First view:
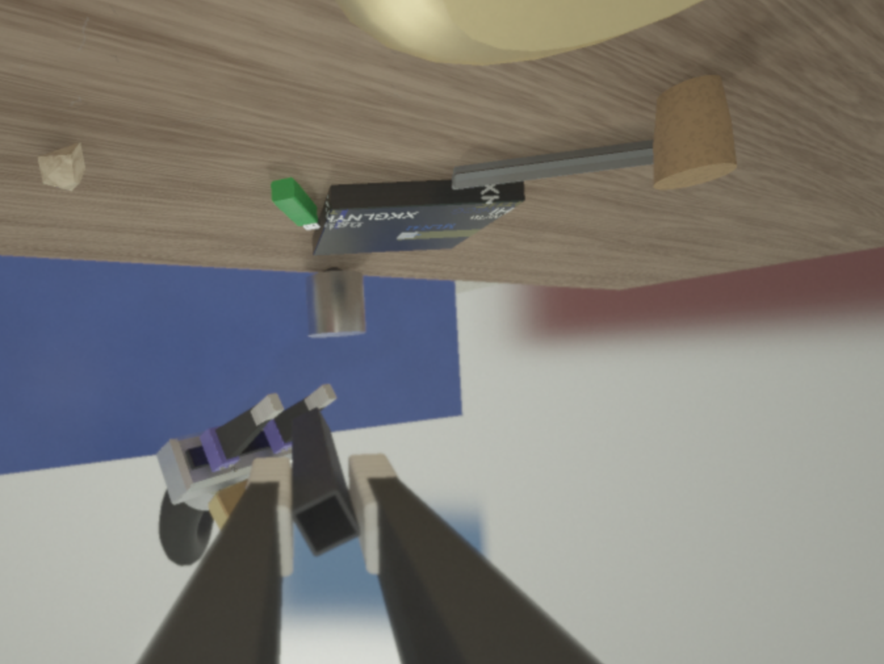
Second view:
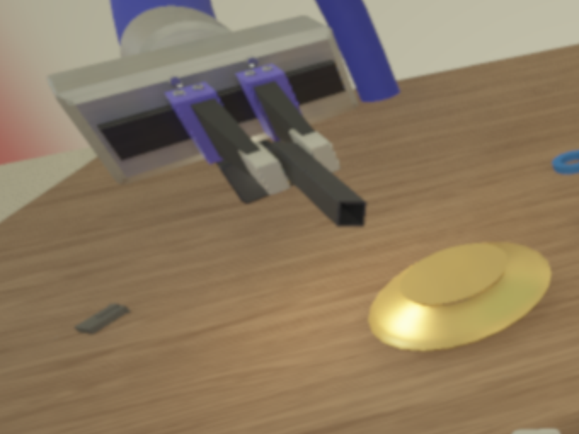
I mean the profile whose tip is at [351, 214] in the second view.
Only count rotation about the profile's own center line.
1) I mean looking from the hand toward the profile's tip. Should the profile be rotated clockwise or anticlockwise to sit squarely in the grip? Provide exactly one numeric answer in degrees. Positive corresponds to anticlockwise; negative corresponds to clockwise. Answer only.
-26
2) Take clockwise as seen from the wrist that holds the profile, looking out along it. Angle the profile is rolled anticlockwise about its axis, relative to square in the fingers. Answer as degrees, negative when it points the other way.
26
